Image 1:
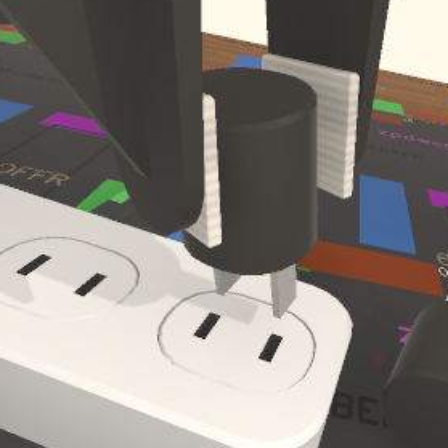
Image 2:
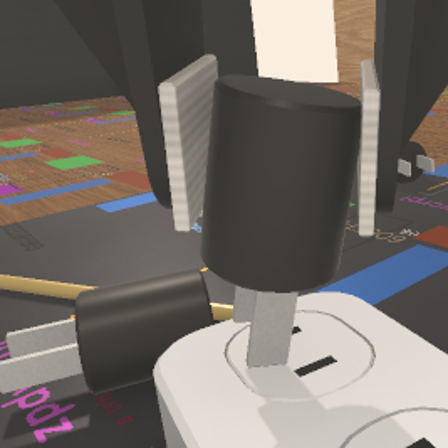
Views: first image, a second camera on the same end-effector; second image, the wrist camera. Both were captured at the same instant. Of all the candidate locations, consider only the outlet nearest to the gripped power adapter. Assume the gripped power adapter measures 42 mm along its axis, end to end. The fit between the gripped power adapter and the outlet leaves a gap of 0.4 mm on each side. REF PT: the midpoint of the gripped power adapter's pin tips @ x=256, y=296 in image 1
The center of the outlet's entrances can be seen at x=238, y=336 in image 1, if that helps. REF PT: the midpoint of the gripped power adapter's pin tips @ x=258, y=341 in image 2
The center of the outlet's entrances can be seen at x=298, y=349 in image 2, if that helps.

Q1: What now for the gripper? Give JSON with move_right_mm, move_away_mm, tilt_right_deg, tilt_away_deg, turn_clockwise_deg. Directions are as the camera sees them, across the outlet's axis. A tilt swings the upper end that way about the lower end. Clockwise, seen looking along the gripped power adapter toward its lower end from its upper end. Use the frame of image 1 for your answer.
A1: {"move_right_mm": -2.1, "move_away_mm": -6.8, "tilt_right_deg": 11, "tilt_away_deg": 8, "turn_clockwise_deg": -11}
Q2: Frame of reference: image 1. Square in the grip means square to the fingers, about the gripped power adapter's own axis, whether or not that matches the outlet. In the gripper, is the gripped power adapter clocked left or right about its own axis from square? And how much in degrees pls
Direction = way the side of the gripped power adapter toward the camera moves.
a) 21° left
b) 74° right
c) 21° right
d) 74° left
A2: c
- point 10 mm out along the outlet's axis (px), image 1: x=245, y=293
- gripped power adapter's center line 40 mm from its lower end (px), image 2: x=289, y=105
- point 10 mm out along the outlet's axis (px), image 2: x=293, y=298
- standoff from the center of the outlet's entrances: 4.3 mm
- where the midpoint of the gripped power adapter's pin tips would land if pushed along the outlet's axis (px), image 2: x=260, y=363
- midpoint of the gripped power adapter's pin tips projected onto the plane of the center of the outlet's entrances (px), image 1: x=253, y=313
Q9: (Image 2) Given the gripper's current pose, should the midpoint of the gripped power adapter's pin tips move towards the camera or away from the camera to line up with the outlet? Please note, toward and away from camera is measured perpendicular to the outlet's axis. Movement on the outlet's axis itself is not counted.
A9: away
